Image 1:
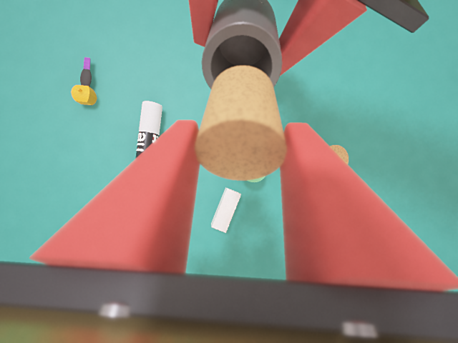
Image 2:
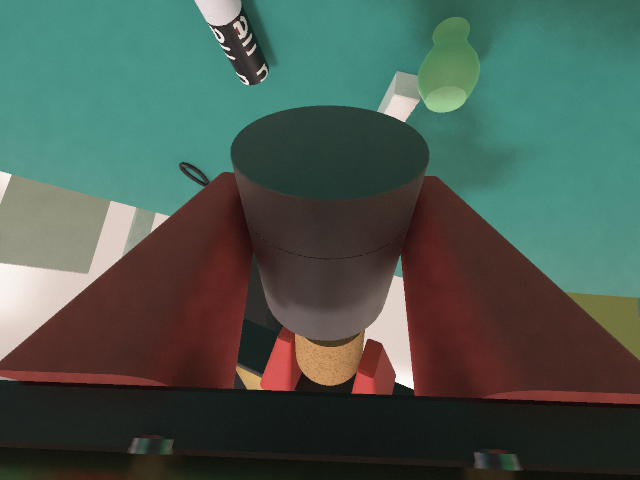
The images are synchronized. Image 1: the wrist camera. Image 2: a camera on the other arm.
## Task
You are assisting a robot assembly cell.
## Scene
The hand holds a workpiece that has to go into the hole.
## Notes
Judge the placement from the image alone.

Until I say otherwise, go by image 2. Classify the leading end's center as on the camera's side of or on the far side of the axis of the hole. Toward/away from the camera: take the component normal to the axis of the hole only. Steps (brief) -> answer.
Image 2: leading end at (330, 311), hole at (325, 283)
Image 1: leading end at (242, 97), hole at (241, 69)
Let g be the gap along the axis, d the offset away from image 2's camera, and s the offset to the right in image 2
s ≈ 1.7 mm
In image 2 it looks 9.5 mm out along the axis: 0.59 g - 0.81 d + 0.01 s = 9.5
In image 1 it looks 9.4 mm out along the axis: 0.46 g + 0.85 d + 0.27 s = 9.4
Solving: g = 17.5 mm, d = 1.0 mm
=> far side
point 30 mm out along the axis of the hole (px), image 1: (237, 114)
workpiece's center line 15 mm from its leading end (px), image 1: (241, 123)
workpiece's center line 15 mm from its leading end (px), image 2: (329, 332)
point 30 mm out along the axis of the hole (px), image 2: (324, 331)
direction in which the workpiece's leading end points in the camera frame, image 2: [-0.01, -0.71, -0.71]
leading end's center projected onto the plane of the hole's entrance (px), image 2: (331, 280)
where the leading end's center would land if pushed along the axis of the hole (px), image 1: (243, 73)
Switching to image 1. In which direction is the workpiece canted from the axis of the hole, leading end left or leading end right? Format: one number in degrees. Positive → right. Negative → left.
-1
